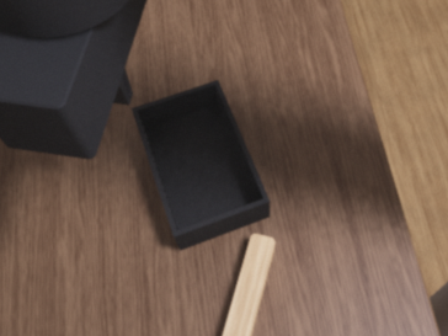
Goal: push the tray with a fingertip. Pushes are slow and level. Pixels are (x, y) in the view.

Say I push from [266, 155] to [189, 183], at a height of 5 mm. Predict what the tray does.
It slides, and turns clockwise by about 30° (seen from above).
